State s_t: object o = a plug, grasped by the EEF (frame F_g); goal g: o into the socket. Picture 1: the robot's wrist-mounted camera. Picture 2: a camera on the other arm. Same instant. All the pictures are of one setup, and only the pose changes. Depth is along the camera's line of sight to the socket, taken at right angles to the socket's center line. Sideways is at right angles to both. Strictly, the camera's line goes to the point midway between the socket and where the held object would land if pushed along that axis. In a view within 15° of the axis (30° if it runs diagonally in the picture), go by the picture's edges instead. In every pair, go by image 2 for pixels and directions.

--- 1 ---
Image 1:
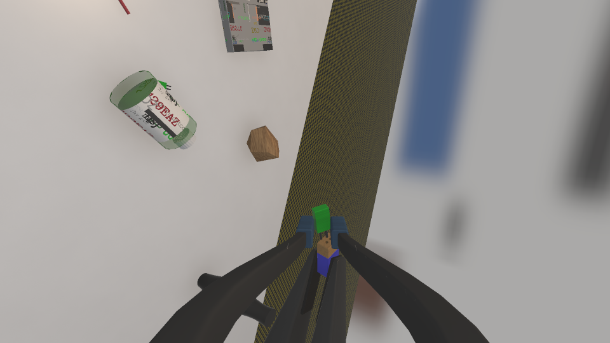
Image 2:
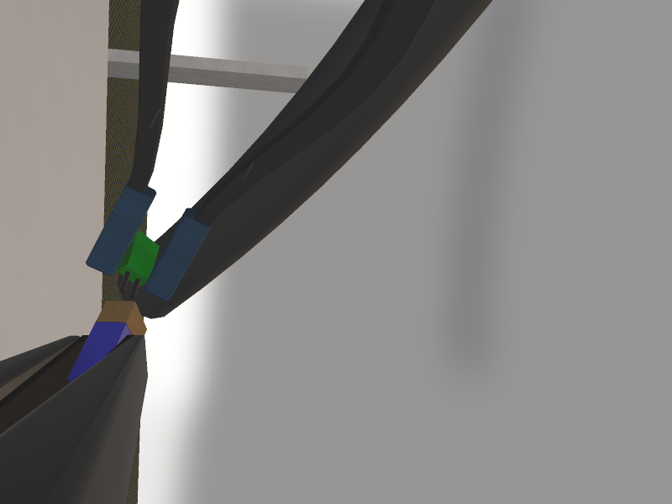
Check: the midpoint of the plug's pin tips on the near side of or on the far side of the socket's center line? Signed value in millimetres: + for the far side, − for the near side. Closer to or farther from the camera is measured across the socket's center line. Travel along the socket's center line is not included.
-2.8
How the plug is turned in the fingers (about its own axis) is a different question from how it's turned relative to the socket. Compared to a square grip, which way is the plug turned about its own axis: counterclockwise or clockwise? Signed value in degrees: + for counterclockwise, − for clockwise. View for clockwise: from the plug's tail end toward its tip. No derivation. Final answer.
+23
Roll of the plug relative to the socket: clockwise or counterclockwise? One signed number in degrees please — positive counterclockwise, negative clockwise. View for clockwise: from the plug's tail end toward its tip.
-31
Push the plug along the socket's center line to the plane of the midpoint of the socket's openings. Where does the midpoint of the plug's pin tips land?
[121, 305]

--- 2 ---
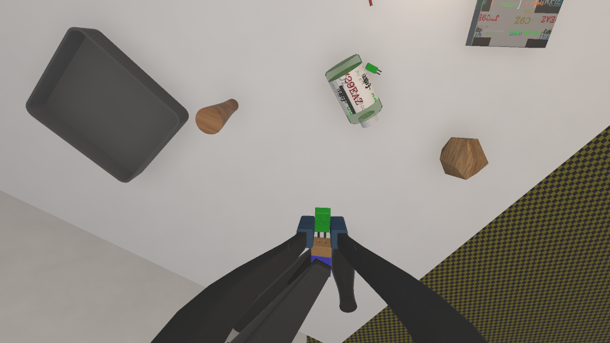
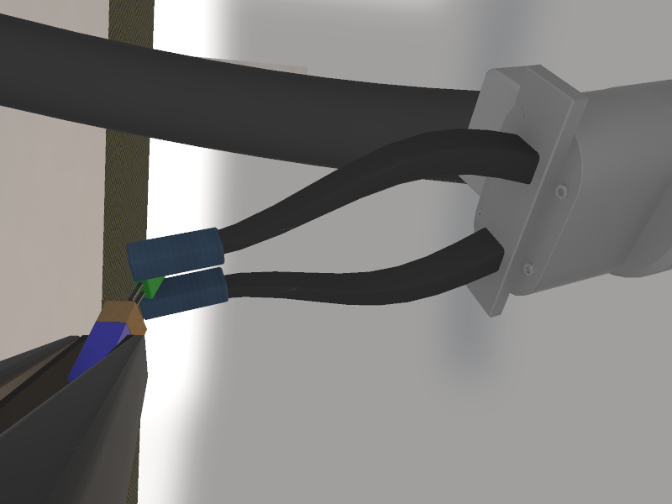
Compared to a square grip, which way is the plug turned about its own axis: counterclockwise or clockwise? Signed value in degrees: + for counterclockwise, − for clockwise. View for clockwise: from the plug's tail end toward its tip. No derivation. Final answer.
0
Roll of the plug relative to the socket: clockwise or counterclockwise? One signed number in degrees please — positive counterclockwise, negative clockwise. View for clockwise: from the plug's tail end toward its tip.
+6
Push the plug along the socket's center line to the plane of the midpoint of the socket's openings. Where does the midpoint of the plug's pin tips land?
[127, 314]

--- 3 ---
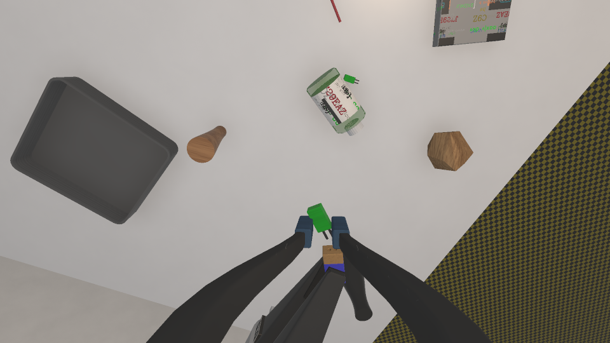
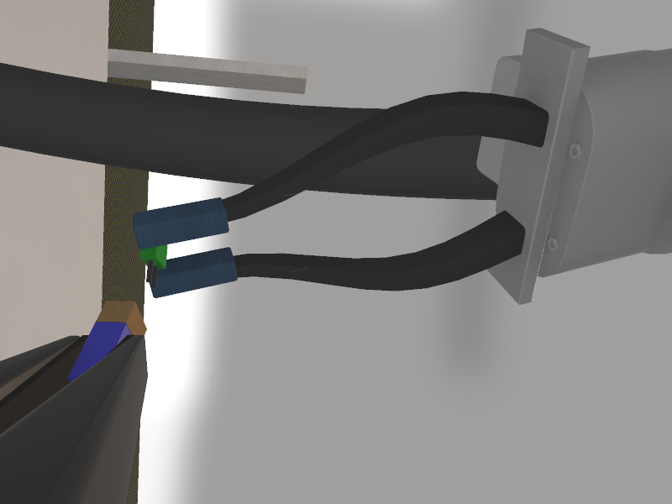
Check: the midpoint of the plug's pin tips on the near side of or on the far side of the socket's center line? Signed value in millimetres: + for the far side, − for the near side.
-1.6
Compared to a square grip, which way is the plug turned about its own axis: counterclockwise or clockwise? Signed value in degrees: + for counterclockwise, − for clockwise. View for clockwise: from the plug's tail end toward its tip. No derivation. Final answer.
-5
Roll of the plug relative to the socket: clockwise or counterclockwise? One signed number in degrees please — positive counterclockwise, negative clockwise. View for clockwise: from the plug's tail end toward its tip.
-3
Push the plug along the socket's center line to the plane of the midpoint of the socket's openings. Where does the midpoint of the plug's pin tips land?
[138, 314]

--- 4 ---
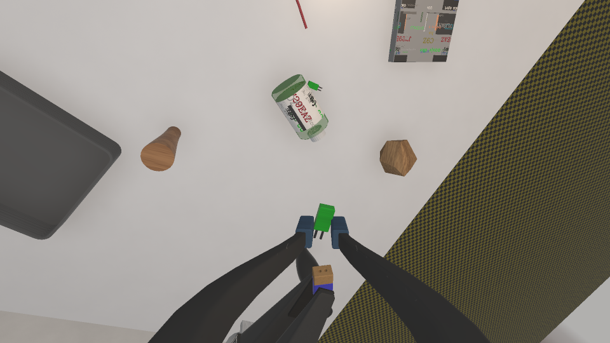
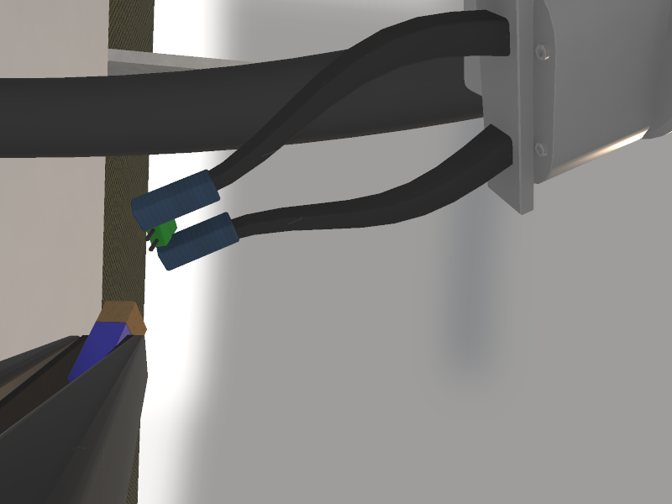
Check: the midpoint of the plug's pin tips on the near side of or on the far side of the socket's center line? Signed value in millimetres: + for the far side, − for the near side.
-1.5
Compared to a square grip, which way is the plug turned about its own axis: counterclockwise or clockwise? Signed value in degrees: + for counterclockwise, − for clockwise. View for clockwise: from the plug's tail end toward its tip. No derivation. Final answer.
+4
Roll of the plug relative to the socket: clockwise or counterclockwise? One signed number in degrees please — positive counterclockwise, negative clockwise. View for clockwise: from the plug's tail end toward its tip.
-8
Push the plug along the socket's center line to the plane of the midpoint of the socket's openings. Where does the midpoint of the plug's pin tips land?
[118, 307]

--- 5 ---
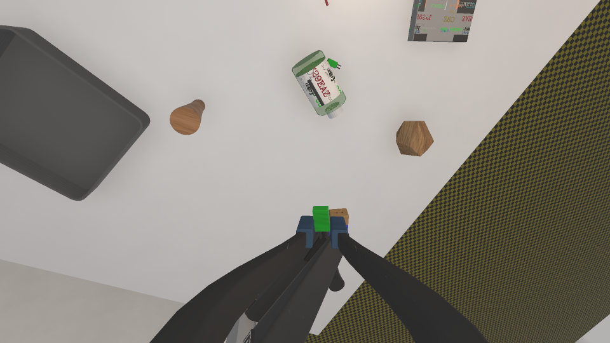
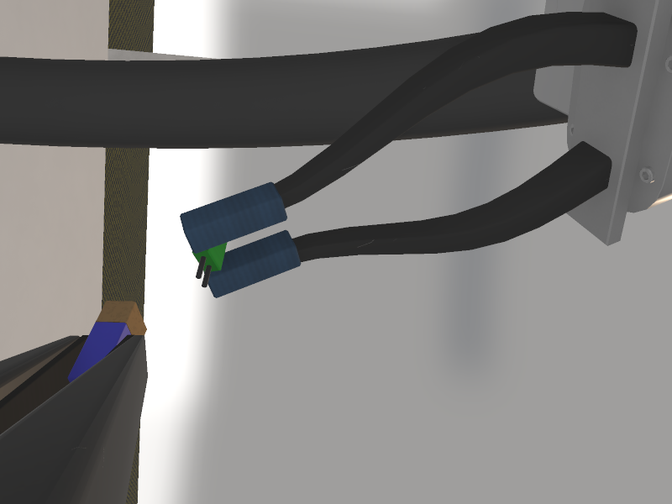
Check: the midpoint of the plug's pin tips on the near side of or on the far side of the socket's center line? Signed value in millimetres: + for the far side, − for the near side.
-21.5
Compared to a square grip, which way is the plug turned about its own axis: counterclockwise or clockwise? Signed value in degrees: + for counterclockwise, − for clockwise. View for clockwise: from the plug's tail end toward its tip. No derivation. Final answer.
-4
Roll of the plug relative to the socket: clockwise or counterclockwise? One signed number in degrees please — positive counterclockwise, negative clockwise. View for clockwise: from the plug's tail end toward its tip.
-11
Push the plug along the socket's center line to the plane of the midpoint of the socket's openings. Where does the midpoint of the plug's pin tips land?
[200, 283]
